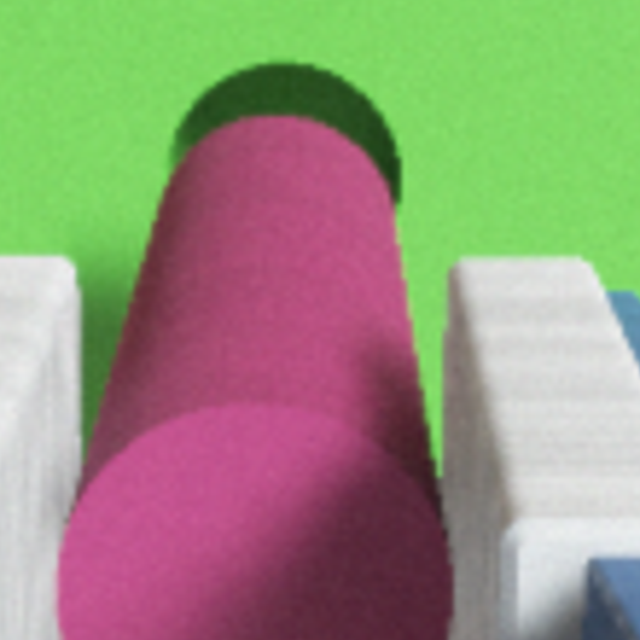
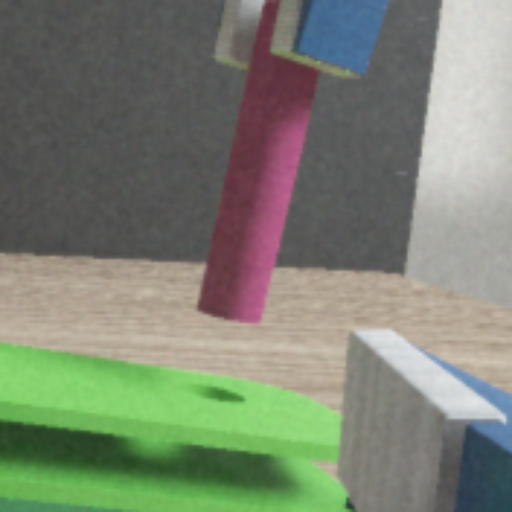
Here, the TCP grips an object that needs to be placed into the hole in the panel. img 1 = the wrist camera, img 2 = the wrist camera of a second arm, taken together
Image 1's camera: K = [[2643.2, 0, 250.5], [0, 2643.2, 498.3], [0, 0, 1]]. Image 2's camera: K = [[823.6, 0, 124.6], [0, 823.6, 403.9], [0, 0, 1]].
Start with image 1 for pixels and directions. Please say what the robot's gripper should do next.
It's lined up and straight, so guide it straight in.

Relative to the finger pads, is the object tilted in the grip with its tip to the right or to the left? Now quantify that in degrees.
0°
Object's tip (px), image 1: (275, 237)
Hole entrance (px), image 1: (283, 181)
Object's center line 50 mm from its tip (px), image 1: (262, 456)
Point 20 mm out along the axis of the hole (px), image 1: (280, 238)
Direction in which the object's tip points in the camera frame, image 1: [0.02, -0.30, 0.95]
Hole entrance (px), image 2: (212, 392)
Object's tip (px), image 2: (228, 316)
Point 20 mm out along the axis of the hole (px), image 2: (230, 312)
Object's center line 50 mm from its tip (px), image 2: (277, 101)
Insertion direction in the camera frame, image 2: [-0.19, 0.96, 0.22]
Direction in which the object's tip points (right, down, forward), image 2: [-0.19, 0.96, 0.22]
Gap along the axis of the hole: 18.9 mm
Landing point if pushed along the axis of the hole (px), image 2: (211, 392)
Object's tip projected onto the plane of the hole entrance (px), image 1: (278, 183)
